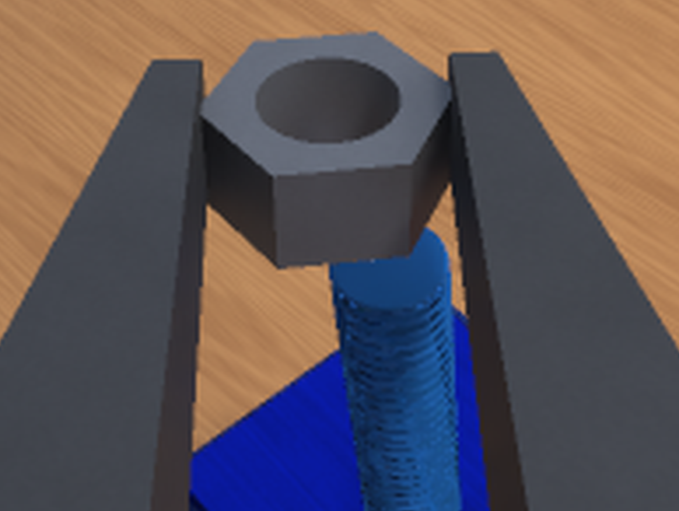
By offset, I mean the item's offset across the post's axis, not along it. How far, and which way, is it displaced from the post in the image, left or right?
6.2 mm left
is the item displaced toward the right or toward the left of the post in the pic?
toward the left
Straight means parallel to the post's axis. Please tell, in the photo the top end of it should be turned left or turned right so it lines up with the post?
left
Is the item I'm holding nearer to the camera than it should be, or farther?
It's nearer than it should be.
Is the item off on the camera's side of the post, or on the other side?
the camera's side
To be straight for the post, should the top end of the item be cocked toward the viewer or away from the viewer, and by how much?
Toward the viewer, 8.8°
